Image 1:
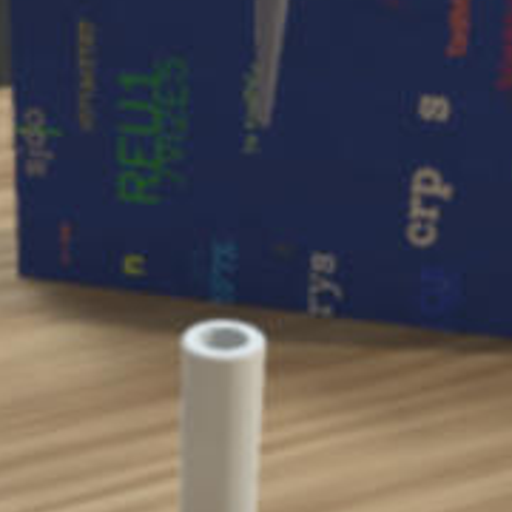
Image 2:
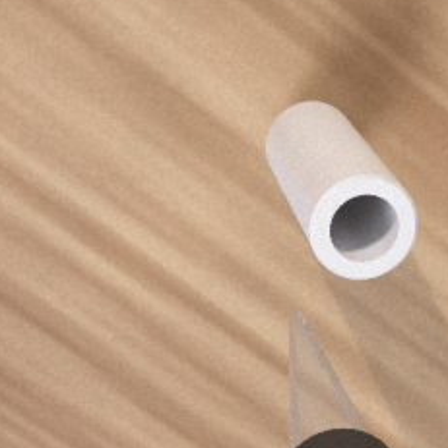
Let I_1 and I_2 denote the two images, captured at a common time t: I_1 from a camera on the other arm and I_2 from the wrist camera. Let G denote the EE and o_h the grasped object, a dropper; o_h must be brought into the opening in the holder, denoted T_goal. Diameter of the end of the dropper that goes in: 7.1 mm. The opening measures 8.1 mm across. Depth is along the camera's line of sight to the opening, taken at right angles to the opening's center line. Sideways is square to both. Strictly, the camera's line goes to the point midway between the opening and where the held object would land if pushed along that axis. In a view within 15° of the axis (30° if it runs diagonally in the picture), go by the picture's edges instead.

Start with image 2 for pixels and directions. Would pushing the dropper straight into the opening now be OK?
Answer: Not yet. Tilt the dropper's rear end 2° to the right, pivoting on its tip. Shift the dropper 11 mm to the right and 6 mm further from the camera. Then push it straight in.
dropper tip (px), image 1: (263, 124)
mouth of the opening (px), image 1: (223, 338)
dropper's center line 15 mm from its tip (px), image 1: (269, 25)
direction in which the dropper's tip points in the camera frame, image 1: [-0.01, 0.88, 0.47]
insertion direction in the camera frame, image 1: [0.02, 0.86, 0.51]
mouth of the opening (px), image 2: (364, 228)
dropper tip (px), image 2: (295, 318)
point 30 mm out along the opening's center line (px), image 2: (421, 316)
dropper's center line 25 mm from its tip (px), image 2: (324, 423)
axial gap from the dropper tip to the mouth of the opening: 30 mm
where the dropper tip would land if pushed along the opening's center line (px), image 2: (258, 229)
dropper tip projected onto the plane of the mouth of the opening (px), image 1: (254, 307)
